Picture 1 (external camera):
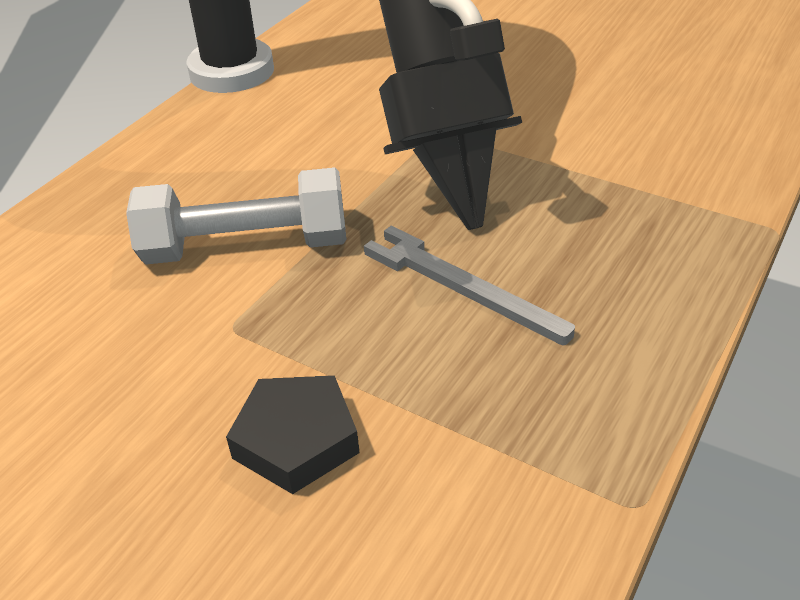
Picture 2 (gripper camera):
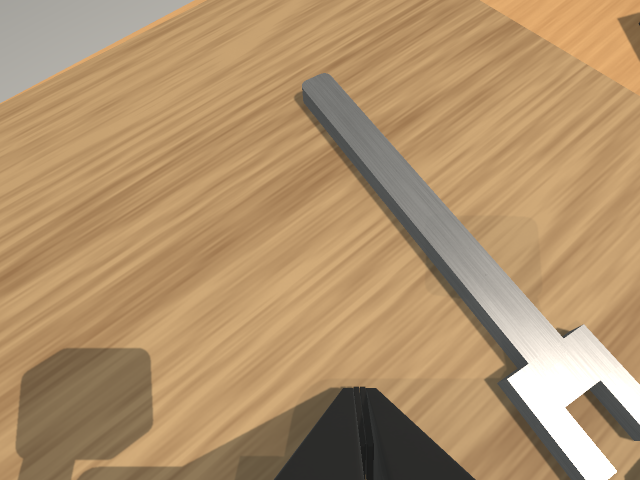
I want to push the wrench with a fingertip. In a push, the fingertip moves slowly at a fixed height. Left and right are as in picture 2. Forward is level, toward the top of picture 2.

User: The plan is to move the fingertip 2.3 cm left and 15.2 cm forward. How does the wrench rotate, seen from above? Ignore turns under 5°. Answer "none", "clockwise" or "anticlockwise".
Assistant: none
